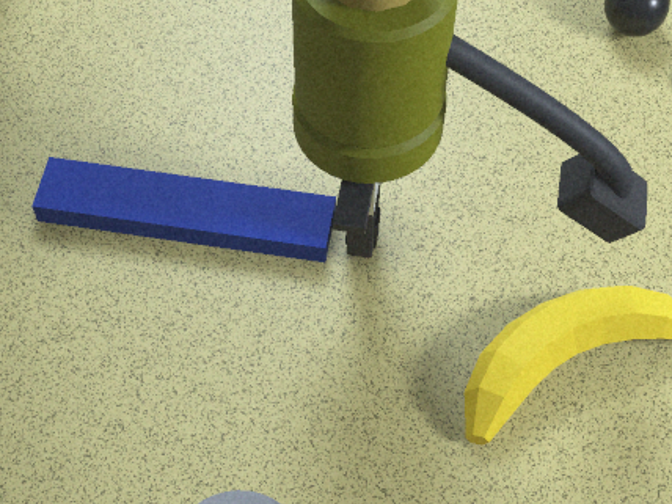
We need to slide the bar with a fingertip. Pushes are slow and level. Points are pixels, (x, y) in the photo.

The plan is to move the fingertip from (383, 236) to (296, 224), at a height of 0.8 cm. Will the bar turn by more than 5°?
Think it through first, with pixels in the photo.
In the photo, it goes mostly left.
The center of mass is at (185, 209).
The push's line passes through the center of mass.
Pushing left, through the center of mass, slides it with almost no turn.
Answer: No.
